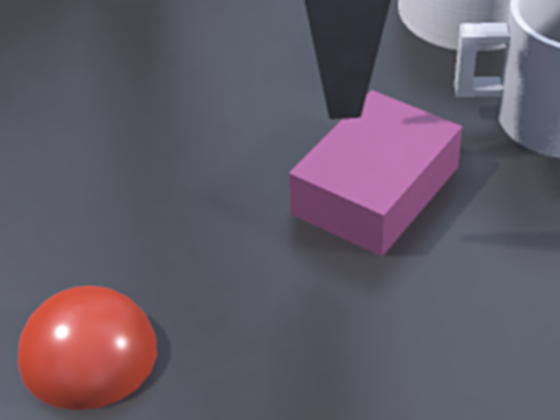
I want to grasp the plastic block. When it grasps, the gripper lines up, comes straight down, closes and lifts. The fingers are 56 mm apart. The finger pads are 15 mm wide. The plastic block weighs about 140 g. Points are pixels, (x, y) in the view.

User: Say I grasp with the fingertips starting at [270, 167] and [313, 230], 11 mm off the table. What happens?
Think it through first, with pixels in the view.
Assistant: Way in: clear.
The fingers overlap it by 20 mm from their tips.
They meet a corner or a slope.
That's too steep for friction to hold.
Answer: It slips out as the fingers close.
